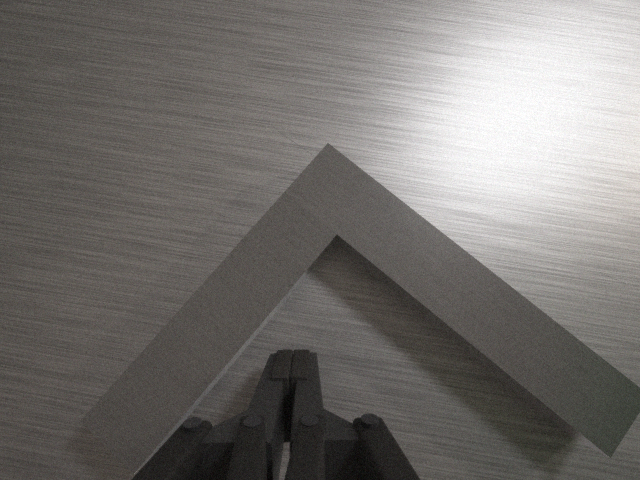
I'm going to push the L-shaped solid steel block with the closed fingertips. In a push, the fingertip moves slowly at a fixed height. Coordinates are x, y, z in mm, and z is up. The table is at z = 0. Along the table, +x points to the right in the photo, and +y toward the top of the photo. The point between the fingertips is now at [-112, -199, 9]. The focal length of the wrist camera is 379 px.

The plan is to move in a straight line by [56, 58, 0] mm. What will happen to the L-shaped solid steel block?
It slides along with almost no turn.

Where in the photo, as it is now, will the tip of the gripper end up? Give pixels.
[432, 229]
